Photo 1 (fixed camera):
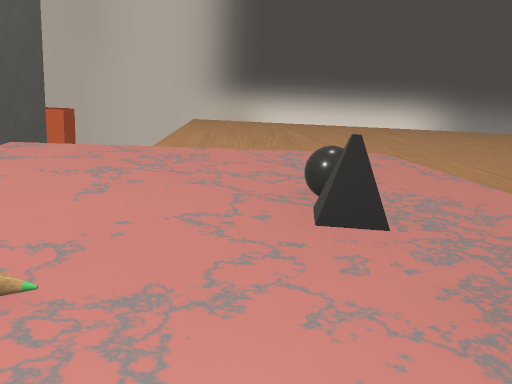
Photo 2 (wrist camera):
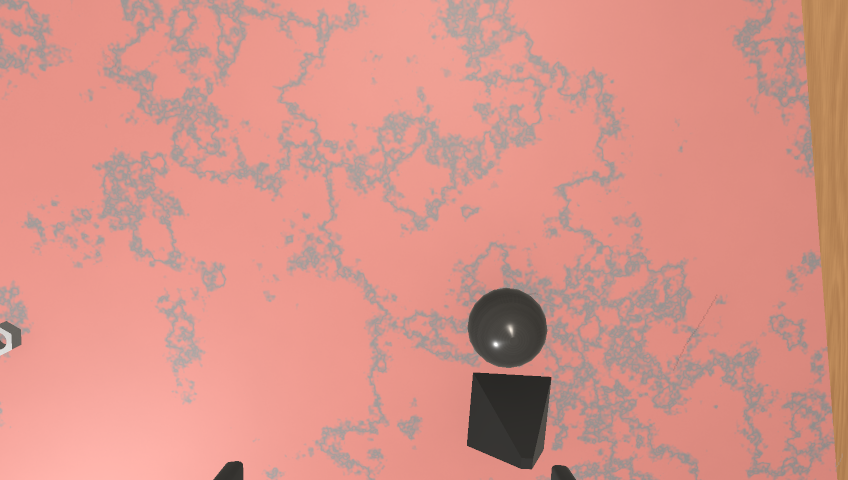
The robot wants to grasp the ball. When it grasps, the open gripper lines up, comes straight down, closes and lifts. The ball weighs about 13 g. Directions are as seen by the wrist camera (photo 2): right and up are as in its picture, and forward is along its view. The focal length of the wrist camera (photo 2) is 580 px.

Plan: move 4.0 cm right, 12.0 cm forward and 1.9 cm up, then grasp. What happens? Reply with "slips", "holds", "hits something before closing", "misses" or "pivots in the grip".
holds

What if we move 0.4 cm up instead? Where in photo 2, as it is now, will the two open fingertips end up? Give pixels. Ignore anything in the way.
(243, 456) and (550, 459)

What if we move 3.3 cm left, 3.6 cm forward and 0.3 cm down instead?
(170, 435) and (415, 438)

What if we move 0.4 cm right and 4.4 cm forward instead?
(299, 416) and (531, 419)
